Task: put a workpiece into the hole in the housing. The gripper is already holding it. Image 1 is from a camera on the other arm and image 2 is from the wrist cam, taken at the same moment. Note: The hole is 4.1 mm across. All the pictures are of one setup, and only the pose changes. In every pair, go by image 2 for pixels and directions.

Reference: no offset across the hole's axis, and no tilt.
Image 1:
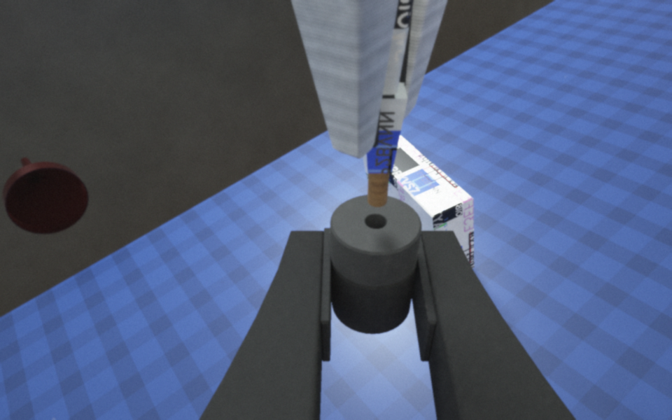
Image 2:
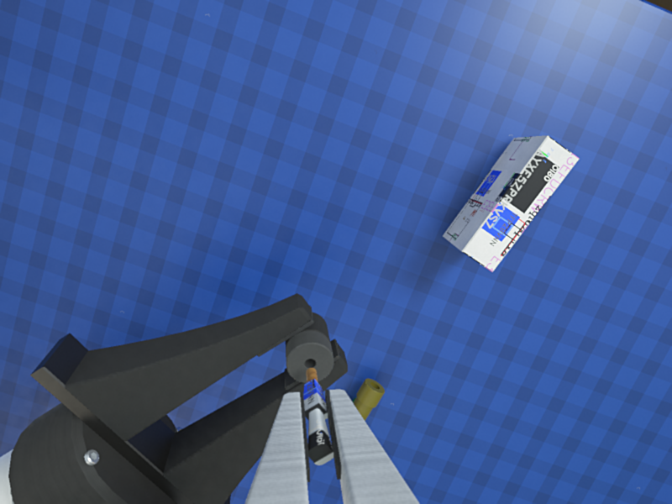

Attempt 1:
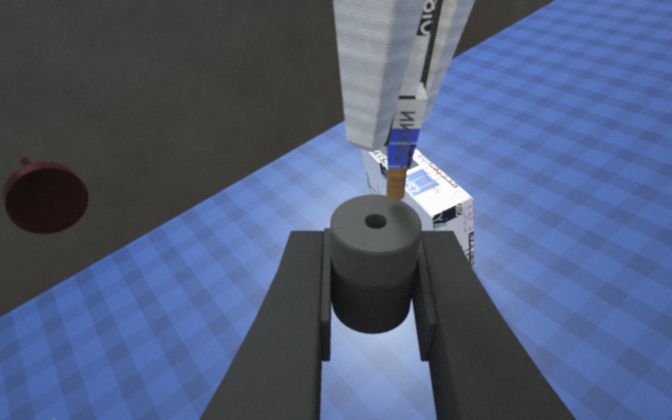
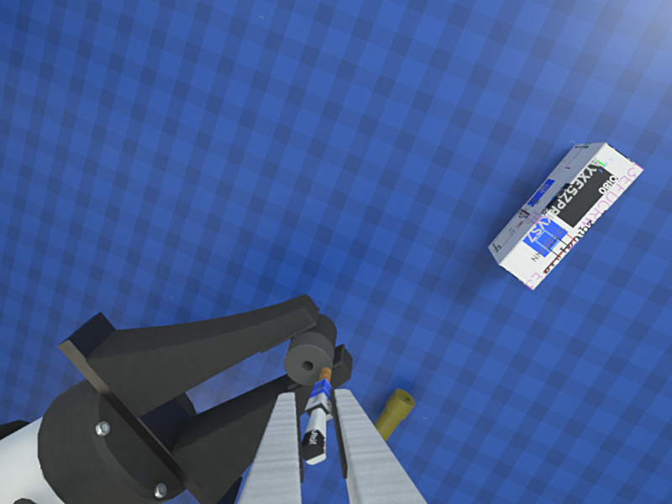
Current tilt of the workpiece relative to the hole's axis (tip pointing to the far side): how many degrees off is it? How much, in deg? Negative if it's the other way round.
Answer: -0.1
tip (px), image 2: [326, 371]

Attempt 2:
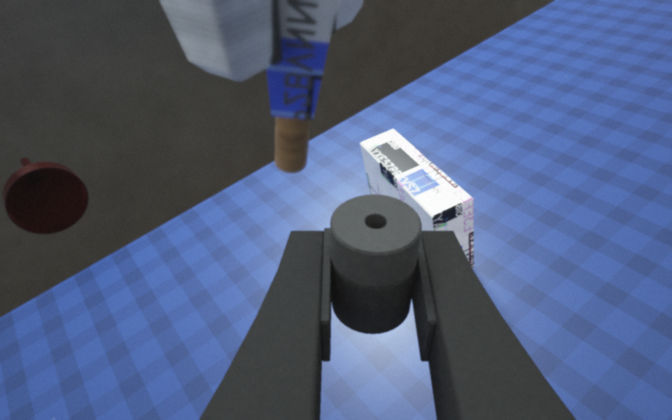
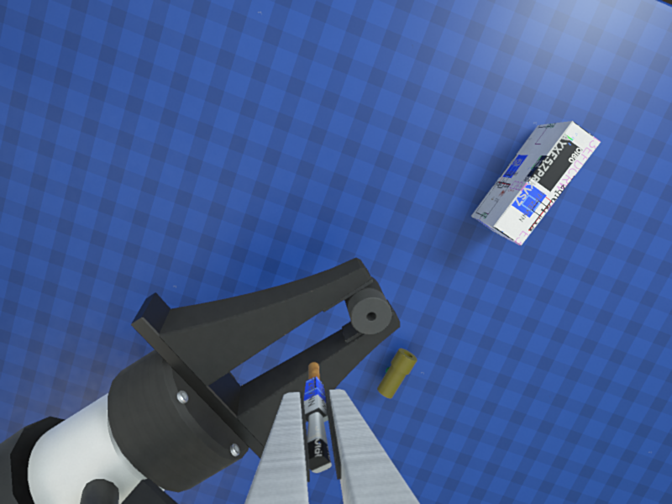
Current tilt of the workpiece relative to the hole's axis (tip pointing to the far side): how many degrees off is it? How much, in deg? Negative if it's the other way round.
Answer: -8.8
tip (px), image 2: [313, 366]

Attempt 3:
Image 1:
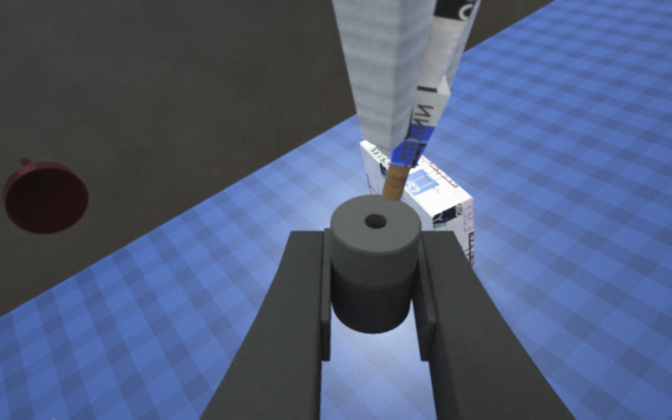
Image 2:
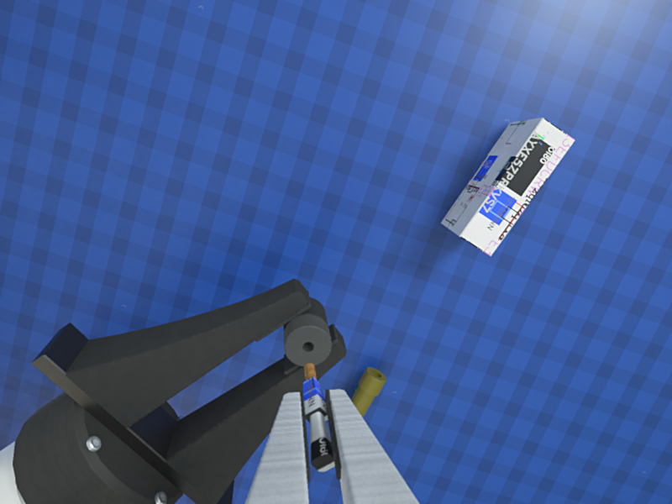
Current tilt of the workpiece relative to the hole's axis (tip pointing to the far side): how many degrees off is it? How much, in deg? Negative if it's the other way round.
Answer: -9.0
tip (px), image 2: [309, 366]

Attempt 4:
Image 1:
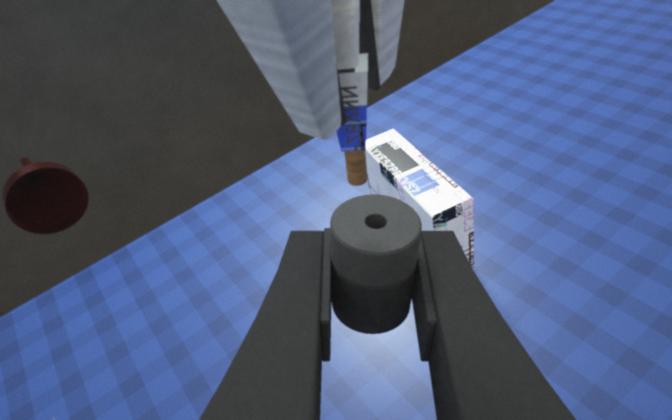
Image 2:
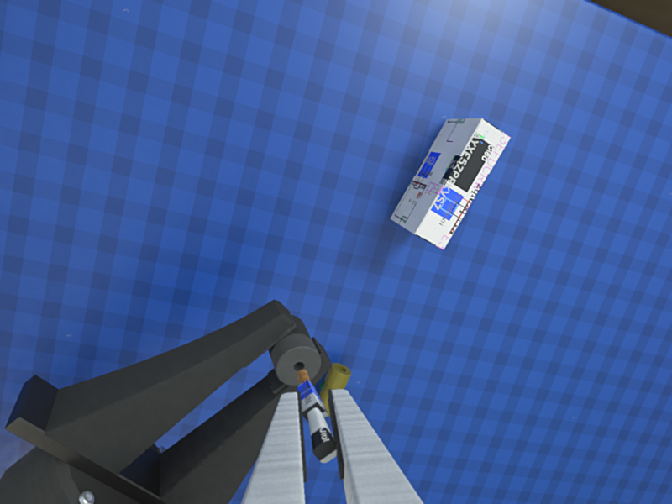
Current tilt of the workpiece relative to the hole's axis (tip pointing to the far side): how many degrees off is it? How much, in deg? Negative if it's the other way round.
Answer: 5.3
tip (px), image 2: [302, 373]
